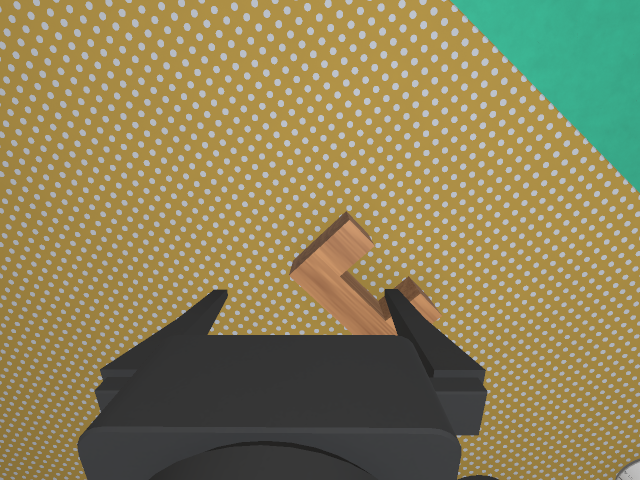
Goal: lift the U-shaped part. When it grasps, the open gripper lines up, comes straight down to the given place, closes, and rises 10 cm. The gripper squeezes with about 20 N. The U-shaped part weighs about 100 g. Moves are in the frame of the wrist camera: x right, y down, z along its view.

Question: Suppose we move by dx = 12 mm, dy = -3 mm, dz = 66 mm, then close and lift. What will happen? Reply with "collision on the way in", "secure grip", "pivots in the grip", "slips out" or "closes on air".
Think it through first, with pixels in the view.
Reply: Open fingertips: [271, 272] and [380, 272]
Their height above the table: 39 mm
Way in: clear.
Between the pads: nothing. They close 6 mm short of it.
Answer: closes on air
